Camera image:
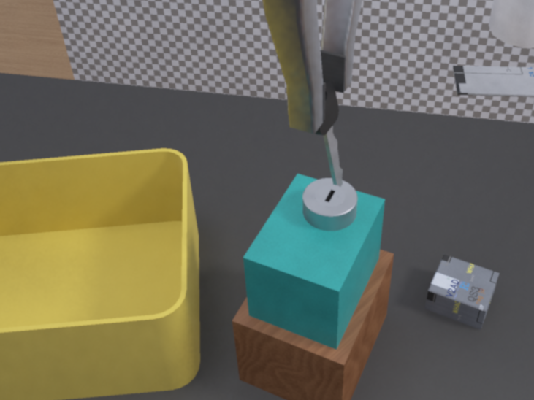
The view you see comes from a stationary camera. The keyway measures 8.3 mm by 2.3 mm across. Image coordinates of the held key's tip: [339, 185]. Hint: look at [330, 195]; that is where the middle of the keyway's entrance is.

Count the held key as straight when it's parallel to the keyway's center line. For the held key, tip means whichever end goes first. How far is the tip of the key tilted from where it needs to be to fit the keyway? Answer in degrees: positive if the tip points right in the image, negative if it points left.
+11°
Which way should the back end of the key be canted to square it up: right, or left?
It should be canted right.
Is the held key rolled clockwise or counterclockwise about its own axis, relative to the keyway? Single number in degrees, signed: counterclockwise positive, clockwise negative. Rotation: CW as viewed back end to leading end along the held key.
-2
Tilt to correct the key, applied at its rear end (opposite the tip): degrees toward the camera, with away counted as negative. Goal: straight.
8°
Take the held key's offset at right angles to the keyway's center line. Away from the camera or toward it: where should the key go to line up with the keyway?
Away from it
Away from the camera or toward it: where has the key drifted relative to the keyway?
Toward it
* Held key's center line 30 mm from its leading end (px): [328, 129]
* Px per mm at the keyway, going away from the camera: 1.5
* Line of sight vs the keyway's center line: 45°
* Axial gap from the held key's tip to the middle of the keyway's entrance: 9.3 mm
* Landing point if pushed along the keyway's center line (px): [339, 199]
